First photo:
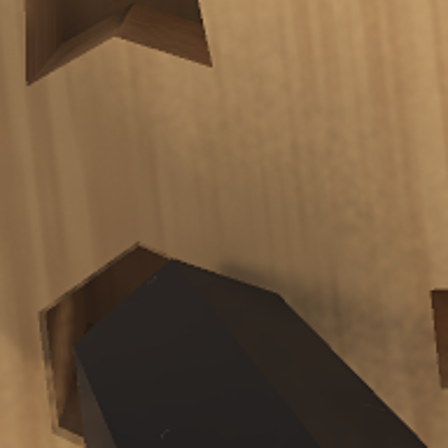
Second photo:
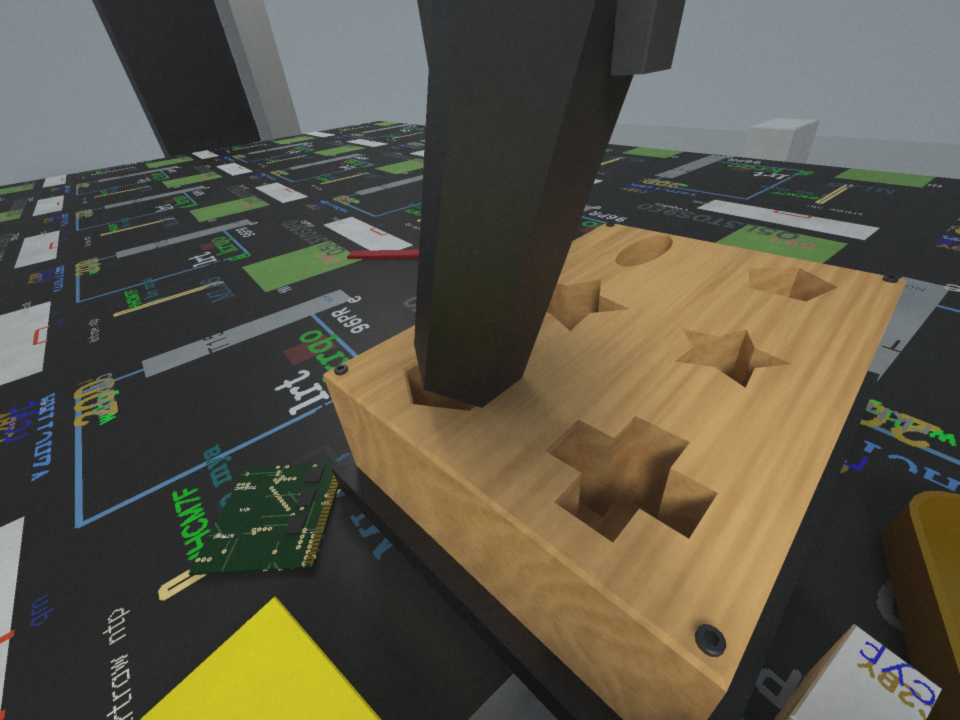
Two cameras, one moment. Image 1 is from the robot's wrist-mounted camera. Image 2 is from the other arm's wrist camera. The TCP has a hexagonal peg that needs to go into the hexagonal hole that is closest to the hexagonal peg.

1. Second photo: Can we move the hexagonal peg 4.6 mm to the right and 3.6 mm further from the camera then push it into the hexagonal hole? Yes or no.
No. That move goes the wrong way. Tilt the hexagonal peg's rear end 11° to the left and 15° further from the camera, pivoting on its tip. Shift the hexagonal peg 4.6 mm to the left and 3.6 mm further from the camera. Then push it straight in.
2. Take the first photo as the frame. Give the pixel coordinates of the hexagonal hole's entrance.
(152, 363)
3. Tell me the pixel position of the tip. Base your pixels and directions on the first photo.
(183, 374)
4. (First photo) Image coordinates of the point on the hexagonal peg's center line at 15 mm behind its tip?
(212, 422)
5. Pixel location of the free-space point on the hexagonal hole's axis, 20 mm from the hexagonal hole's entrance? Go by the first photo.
(143, 431)
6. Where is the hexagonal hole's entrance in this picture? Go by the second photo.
(455, 374)
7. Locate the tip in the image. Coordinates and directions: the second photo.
(467, 363)
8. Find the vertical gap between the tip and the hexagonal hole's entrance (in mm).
6.9 mm
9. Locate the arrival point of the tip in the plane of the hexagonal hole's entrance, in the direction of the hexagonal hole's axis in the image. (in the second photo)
(468, 378)
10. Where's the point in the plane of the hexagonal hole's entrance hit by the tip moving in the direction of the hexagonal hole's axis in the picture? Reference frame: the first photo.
(184, 353)
